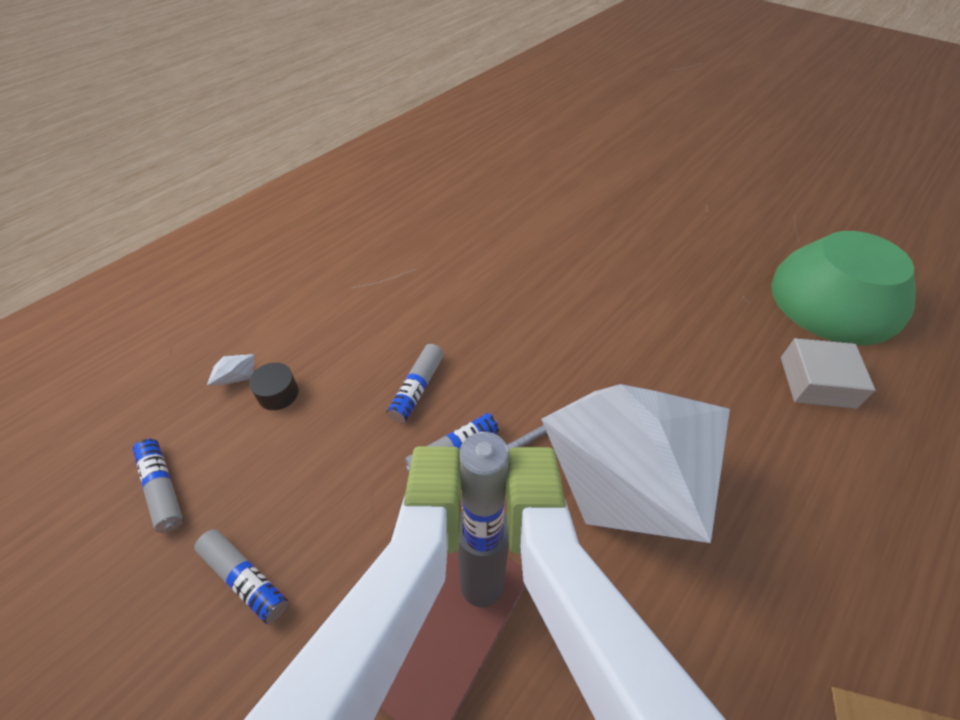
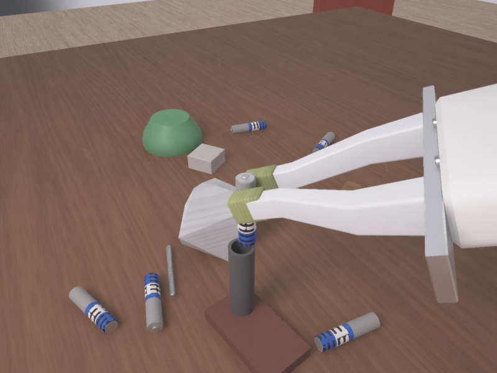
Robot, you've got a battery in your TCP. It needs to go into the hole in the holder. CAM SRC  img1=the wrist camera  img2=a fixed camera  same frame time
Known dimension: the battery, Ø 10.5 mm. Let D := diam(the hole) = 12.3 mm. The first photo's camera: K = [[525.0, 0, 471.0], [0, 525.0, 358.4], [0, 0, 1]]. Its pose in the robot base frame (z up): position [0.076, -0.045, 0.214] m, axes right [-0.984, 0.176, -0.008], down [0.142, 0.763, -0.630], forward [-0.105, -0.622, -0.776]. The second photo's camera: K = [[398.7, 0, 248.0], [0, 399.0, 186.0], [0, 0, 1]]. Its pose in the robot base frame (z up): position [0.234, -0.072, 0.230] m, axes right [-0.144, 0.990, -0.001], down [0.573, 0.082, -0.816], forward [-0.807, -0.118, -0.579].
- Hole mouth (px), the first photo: (483,528)
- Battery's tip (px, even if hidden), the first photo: (482,533)
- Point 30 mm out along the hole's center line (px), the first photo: (484,481)
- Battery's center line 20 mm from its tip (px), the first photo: (483,501)
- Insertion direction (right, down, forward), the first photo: [0.01, 0.63, 0.78]
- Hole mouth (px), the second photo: (241,246)
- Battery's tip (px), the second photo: (247,240)
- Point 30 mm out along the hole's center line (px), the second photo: (240,206)
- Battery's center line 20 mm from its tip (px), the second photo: (246,213)
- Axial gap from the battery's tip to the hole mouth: 6.2 mm
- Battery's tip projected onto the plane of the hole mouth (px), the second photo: (247,248)
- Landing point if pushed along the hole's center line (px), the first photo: (482,541)
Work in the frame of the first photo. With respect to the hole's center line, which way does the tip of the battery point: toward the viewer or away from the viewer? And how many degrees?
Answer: 1 deg toward
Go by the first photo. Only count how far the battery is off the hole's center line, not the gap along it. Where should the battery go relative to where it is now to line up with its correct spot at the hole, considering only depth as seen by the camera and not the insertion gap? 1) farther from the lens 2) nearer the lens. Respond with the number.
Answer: 1
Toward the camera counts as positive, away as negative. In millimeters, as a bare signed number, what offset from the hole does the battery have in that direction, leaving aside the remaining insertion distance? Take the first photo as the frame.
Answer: 3.9
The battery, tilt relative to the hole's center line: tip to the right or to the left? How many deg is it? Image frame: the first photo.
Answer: 0 deg
